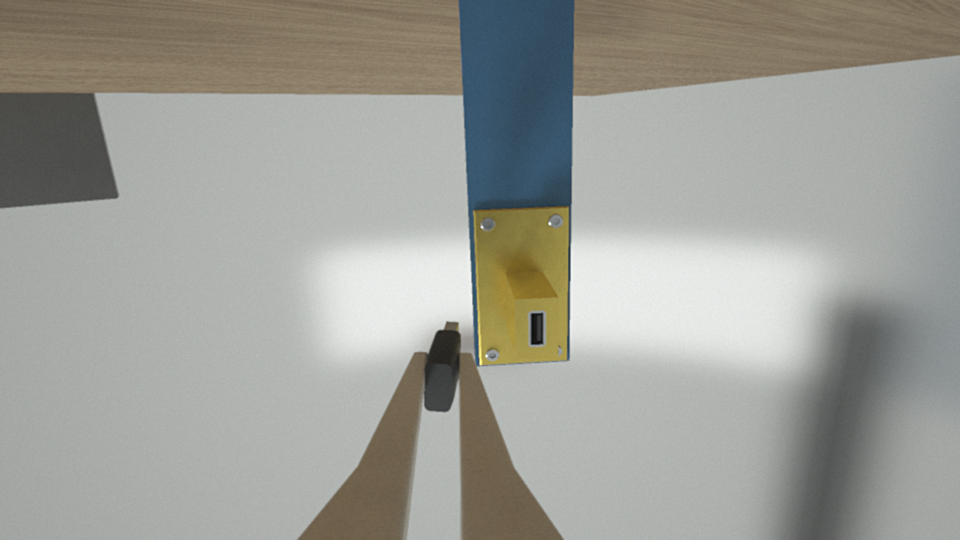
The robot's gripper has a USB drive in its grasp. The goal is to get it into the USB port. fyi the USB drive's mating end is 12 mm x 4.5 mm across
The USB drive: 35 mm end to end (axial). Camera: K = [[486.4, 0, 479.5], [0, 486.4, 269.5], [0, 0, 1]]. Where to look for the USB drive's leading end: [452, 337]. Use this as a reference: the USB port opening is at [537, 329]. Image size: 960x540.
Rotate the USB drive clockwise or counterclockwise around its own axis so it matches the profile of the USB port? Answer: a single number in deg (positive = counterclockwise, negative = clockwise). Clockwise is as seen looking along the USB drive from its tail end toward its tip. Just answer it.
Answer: 5
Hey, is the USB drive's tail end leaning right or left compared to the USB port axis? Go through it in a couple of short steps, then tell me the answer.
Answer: Tip at [452, 337]
30 mm back along its center line: [440, 380]
If it were straight, that would be at [451, 380]
The difference has a component of 11.0 px left
At about 3.52 px/mm, that's 11.0 / 3.52 = 3.1 mm
Its tail end leans asin(3.1 / 30) = 6° that way, so its tip points right
=> left
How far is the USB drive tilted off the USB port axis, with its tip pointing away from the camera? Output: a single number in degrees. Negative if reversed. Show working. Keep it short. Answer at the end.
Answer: If it were straight, the USB drive would be seen about 24° from end-on
It's seen about 24° from end-on
Its tail end leans 24 - 24 = 0°
=> 0
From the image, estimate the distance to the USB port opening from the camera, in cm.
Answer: 17.5 cm
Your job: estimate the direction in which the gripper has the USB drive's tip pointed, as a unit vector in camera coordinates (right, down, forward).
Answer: [0.06, -0.27, 0.96]
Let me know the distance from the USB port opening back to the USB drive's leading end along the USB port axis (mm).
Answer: 4.7 mm
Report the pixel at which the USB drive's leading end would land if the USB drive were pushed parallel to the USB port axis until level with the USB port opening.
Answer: [452, 332]
